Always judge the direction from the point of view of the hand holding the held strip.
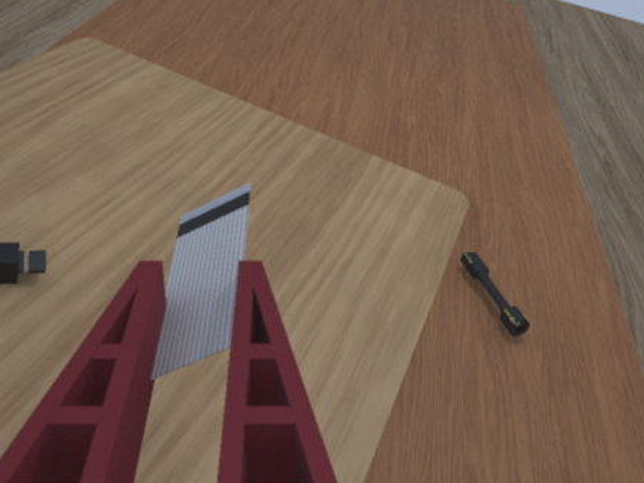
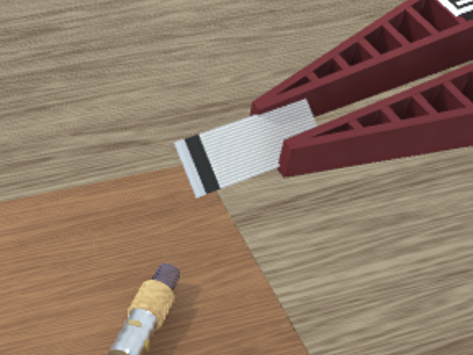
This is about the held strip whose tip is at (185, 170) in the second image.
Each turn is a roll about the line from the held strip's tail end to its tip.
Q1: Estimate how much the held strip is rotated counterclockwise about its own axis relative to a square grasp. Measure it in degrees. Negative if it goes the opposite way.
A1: +30
